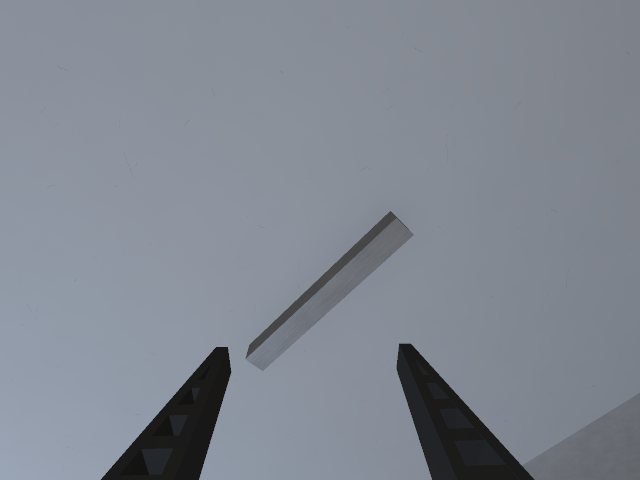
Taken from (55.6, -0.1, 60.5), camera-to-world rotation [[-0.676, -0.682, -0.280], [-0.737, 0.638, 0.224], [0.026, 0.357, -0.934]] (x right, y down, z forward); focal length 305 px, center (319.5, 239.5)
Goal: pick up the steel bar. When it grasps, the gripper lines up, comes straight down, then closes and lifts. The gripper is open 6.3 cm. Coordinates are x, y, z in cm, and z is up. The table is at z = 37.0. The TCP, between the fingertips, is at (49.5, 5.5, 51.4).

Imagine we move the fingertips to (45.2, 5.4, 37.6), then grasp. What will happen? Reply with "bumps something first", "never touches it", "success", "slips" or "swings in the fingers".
swings in the fingers

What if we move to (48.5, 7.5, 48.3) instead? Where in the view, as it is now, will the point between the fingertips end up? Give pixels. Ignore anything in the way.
(297, 346)

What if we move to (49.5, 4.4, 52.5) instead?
(340, 365)
